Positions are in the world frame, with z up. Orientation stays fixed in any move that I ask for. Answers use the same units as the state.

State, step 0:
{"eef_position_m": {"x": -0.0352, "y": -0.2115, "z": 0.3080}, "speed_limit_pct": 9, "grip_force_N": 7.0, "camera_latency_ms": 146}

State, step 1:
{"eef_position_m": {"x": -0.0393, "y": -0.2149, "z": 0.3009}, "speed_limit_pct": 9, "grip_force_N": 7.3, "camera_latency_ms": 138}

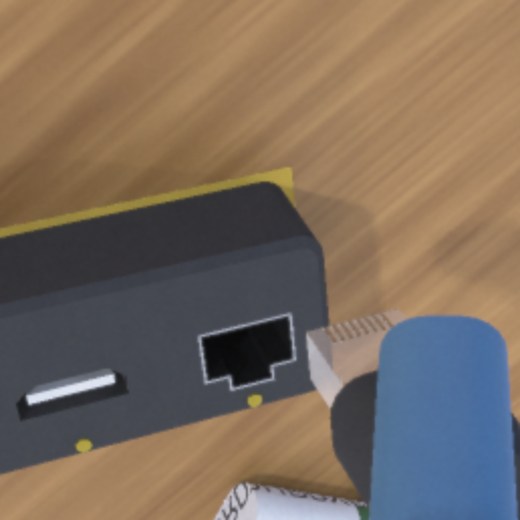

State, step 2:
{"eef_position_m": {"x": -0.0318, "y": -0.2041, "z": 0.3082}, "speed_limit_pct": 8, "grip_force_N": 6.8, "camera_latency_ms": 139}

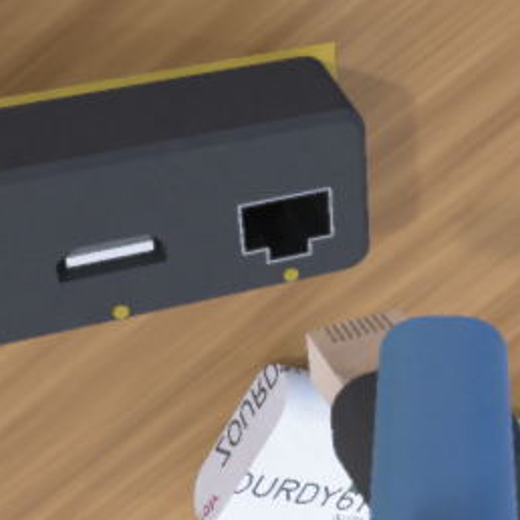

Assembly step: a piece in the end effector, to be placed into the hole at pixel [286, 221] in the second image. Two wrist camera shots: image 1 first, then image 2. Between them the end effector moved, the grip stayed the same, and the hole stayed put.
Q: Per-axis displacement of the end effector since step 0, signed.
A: {"x": 0.0034, "y": 0.0074, "z": 0.0002}
